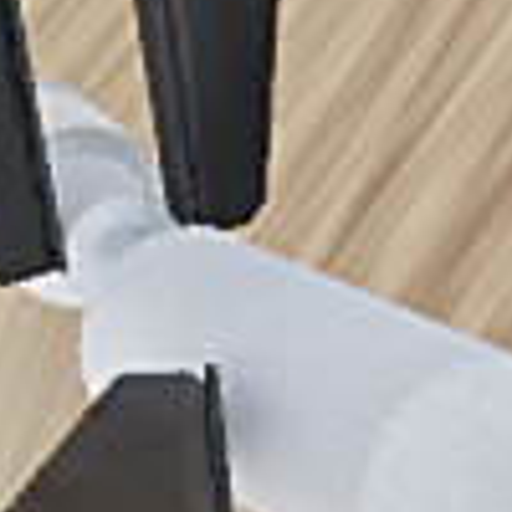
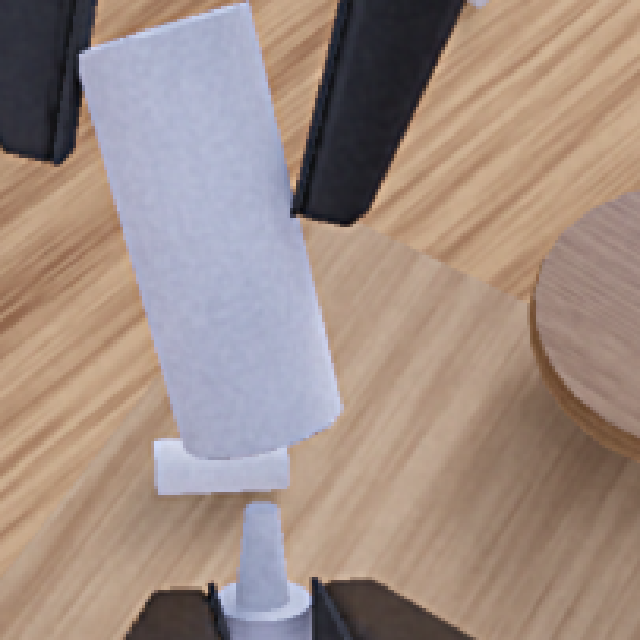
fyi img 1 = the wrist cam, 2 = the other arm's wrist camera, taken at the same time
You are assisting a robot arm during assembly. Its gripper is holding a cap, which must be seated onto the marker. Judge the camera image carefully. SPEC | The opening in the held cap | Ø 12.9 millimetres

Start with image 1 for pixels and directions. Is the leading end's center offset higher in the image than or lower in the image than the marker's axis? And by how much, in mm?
lower, 2 mm
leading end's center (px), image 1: [179, 334]
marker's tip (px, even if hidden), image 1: [154, 288]
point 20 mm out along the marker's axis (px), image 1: [220, 354]
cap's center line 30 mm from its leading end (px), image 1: [392, 445]
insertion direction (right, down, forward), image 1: [-0.25, -0.29, 0.92]
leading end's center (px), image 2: [262, 428]
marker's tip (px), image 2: [261, 508]
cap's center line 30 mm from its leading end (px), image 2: [188, 135]
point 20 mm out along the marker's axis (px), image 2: [260, 320]
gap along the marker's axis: 8 mm
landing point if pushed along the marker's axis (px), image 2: [263, 503]
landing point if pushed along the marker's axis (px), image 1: [154, 308]
